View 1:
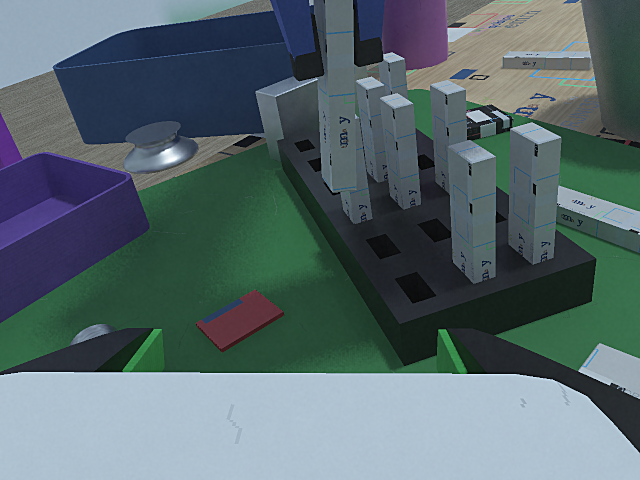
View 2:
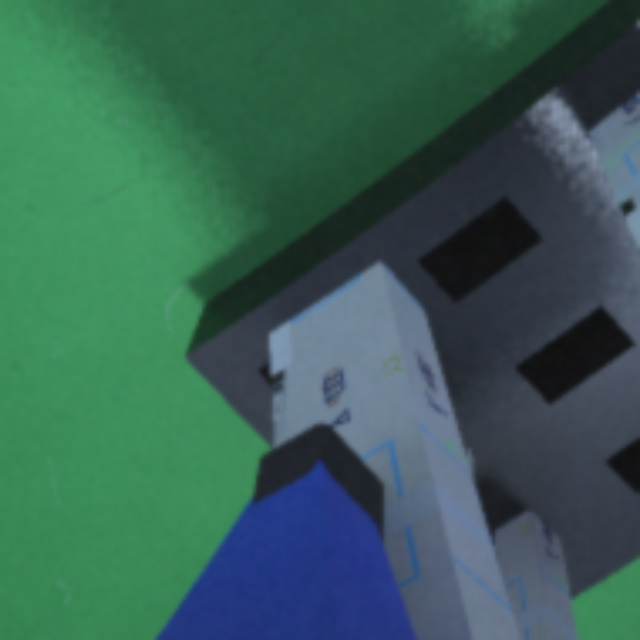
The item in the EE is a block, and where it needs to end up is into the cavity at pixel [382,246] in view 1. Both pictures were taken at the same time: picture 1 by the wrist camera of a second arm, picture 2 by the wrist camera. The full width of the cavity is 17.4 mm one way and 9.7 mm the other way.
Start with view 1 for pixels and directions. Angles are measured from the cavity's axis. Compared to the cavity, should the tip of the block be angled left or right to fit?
Right.
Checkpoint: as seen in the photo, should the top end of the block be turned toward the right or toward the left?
left
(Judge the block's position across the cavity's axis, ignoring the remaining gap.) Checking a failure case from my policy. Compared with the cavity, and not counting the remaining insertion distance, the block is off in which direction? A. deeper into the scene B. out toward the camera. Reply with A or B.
B
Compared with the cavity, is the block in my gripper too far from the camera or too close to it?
It's too close to the camera.
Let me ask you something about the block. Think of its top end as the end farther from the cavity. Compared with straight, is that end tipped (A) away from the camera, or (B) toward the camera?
A
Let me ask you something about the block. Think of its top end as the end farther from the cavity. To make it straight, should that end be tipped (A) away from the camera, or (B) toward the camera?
B
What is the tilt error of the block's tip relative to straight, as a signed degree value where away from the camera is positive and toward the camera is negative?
-5°
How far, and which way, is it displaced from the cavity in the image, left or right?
14 mm left
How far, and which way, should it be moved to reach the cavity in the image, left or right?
14 mm right
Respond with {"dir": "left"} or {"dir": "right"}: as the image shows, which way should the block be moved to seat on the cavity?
{"dir": "right"}
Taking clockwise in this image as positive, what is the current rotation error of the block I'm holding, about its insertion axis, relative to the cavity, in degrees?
+3°
